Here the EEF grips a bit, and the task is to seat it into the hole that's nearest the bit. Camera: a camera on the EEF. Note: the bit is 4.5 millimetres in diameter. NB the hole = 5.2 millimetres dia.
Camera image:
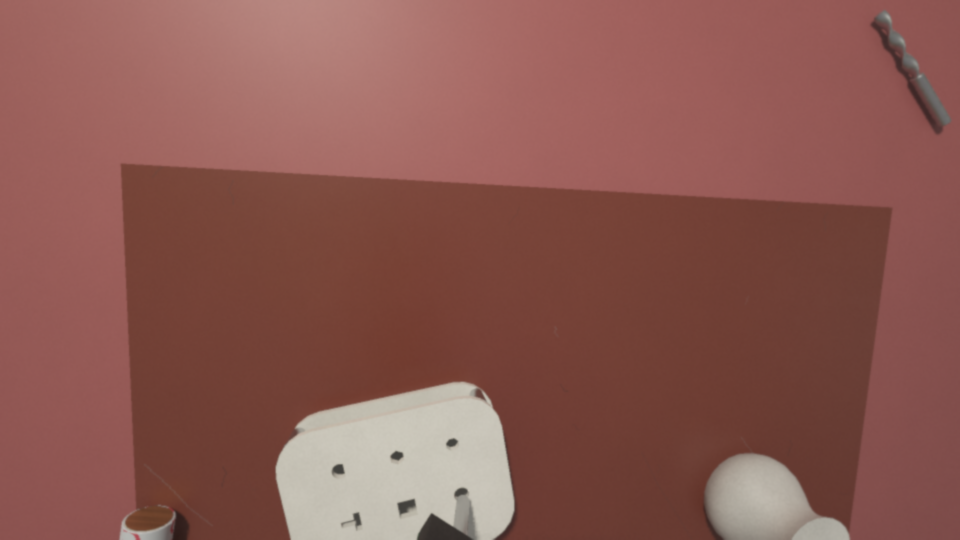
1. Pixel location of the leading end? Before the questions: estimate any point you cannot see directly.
(463, 500)

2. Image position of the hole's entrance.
(461, 494)

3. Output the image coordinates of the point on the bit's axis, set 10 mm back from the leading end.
(461, 516)

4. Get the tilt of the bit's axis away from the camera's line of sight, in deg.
27

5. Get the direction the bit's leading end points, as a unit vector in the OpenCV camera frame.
[0.01, 0.00, 1.00]

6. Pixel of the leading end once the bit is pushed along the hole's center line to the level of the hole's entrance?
(461, 495)

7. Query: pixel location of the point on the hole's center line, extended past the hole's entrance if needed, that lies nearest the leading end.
(463, 500)

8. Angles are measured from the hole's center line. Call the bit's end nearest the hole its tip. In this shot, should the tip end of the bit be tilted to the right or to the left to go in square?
It should be tilted to the left.

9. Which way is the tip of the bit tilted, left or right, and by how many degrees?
Right, 9 degrees

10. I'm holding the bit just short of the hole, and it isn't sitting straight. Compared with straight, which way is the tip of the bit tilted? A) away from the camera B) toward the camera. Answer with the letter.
A

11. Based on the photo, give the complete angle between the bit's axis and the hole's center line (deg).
12
